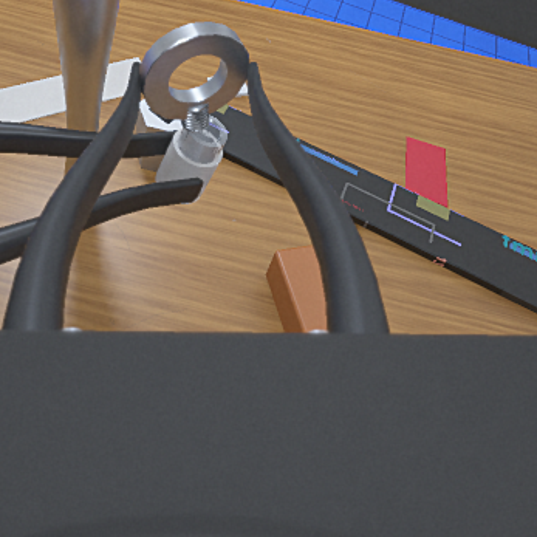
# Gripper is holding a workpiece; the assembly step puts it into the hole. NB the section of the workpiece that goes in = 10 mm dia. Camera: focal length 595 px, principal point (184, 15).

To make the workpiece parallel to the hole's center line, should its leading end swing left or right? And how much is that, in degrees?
left, 17°
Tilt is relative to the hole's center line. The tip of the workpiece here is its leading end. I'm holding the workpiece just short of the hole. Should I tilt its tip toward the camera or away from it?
Toward the camera.
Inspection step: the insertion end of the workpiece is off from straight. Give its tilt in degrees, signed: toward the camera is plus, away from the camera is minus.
-10°
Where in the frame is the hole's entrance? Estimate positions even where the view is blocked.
(206, 129)
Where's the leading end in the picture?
(194, 122)
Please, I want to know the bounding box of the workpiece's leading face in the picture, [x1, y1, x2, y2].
[180, 111, 209, 132]
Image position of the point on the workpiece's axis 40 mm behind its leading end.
(195, 29)
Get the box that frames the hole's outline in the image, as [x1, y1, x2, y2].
[192, 118, 221, 141]
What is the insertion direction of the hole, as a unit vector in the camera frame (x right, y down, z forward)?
[-0.33, 0.78, 0.53]
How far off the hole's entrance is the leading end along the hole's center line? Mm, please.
1.6 mm
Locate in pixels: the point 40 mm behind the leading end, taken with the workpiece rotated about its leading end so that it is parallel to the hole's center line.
(239, 31)
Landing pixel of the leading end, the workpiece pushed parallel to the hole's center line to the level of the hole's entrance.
(193, 125)
